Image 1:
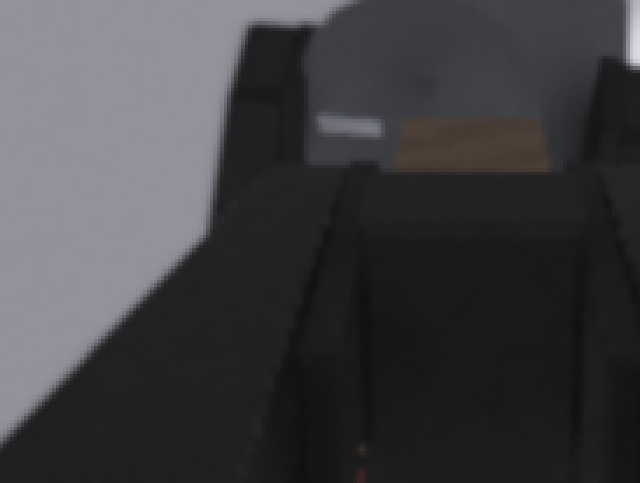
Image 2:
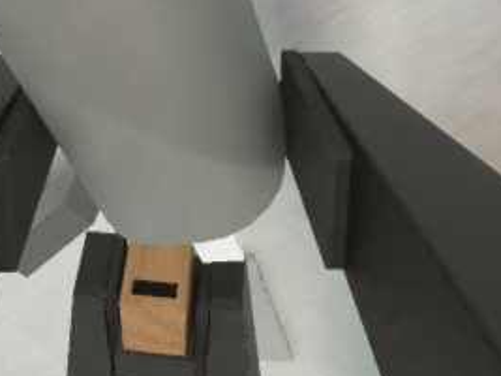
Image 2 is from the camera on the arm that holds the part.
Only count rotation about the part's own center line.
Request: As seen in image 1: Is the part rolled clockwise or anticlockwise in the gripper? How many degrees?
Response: Anticlockwise, 8.9 degrees

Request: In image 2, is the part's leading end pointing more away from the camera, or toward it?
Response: Away

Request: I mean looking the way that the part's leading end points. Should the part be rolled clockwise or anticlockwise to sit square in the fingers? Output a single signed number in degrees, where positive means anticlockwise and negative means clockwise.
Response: 8.9
